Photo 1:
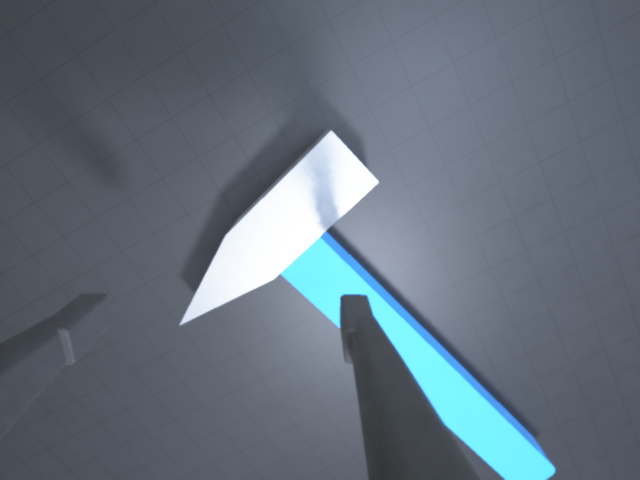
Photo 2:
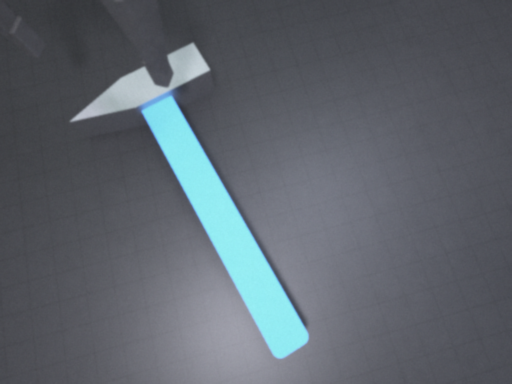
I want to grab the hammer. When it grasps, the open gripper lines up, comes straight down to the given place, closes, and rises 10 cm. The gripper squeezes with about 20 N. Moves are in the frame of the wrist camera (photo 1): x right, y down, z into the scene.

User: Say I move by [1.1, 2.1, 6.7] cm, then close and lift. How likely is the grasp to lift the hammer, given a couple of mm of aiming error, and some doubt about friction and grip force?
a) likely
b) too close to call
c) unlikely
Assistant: c
